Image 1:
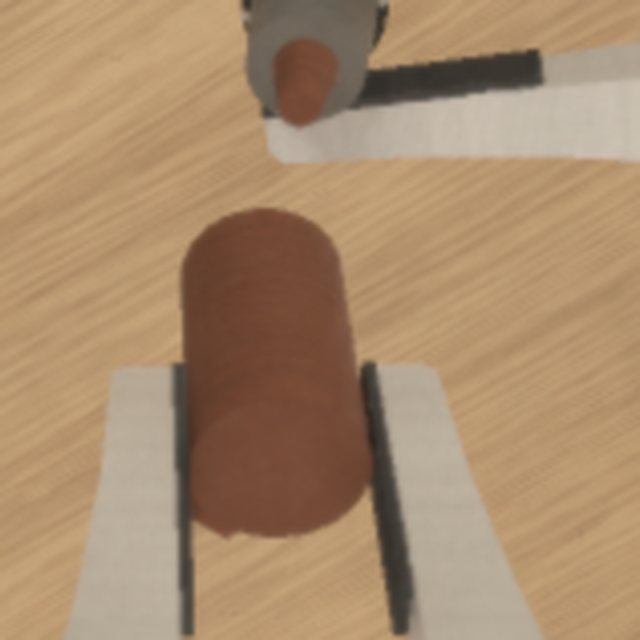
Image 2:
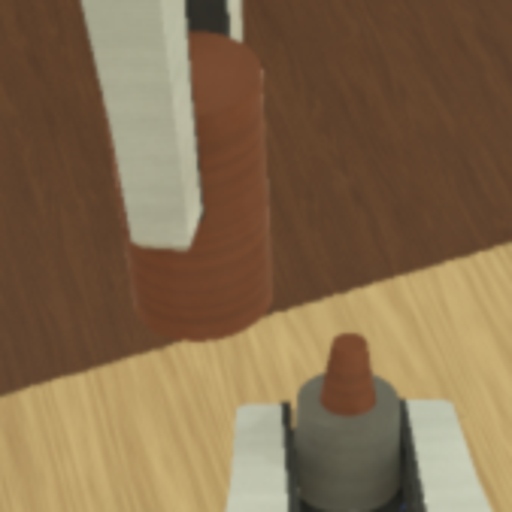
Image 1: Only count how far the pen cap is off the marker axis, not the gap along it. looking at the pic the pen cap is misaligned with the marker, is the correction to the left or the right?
to the right

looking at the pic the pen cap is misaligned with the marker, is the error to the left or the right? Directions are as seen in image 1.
to the left

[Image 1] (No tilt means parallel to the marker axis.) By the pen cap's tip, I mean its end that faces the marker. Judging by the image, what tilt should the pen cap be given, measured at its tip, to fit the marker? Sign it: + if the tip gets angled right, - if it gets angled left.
8.7°

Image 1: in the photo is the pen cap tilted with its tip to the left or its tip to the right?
left

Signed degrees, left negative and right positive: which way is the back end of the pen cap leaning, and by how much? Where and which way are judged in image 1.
+8.7°

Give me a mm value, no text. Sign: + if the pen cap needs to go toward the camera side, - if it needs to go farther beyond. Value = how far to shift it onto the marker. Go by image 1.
17.4

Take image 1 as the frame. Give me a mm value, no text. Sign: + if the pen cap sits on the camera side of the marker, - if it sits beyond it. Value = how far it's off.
-17.4

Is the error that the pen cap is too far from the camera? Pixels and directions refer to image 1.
Yes
